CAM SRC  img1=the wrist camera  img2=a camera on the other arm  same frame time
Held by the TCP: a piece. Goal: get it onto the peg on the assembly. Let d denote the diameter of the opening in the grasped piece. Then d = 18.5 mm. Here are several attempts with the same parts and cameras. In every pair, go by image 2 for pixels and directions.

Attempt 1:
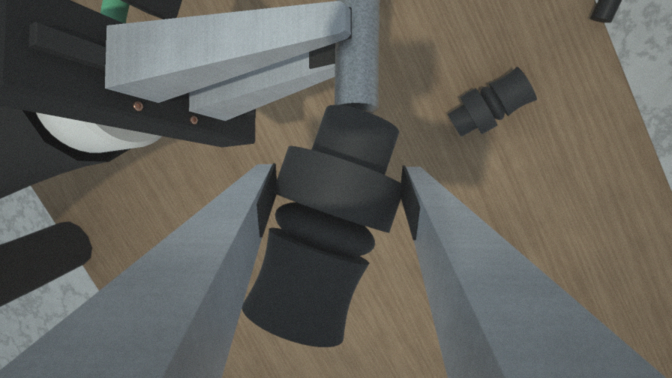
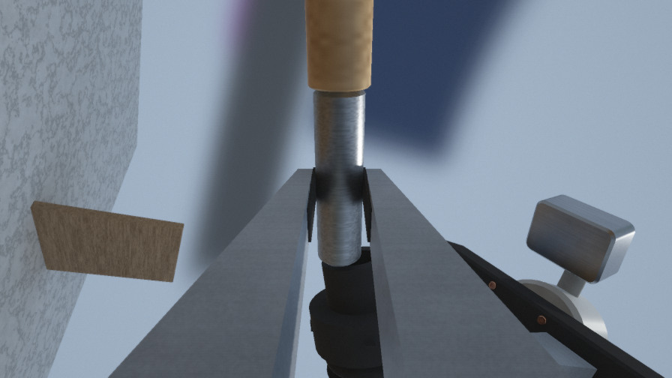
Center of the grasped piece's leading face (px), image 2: [354, 257]
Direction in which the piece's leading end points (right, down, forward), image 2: [-0.15, -0.98, -0.15]

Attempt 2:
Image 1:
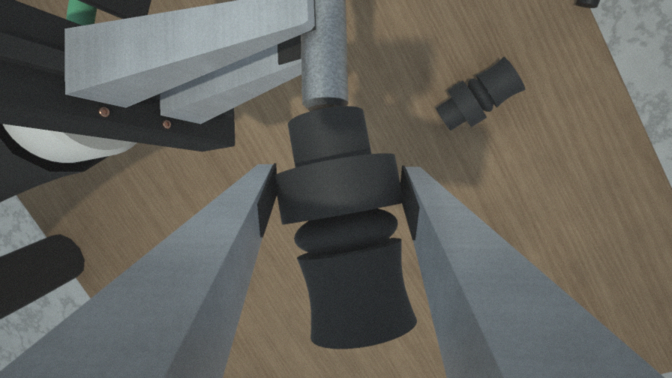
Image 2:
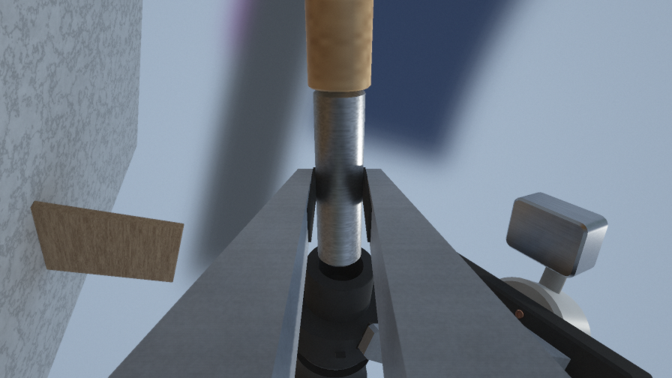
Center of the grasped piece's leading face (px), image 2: [340, 263]
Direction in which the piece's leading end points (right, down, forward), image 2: [0.06, -0.84, -0.54]

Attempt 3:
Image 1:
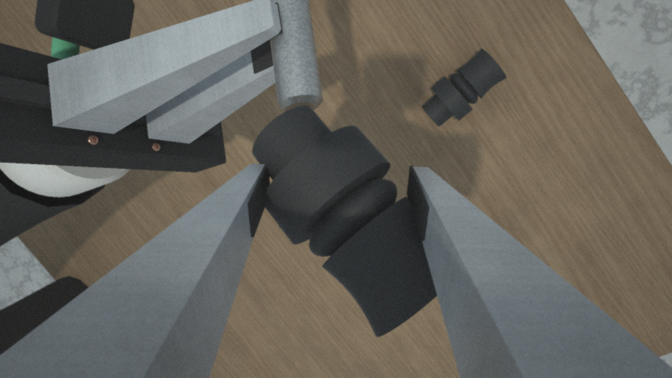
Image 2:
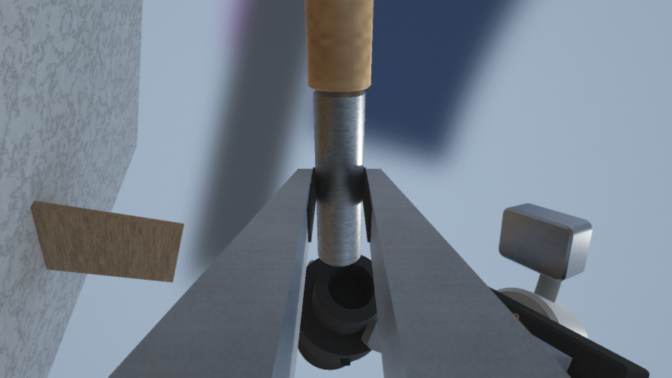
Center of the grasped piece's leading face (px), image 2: [351, 285]
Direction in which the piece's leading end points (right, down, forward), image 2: [0.13, -0.55, -0.83]

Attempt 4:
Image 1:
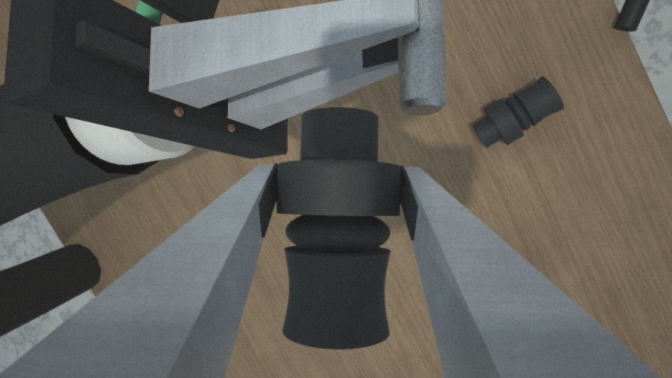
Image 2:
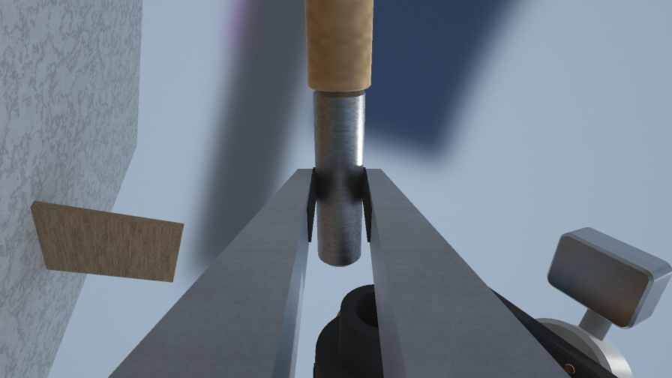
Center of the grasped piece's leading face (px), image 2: [382, 309]
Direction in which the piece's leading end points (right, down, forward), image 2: [0.04, -0.92, -0.39]
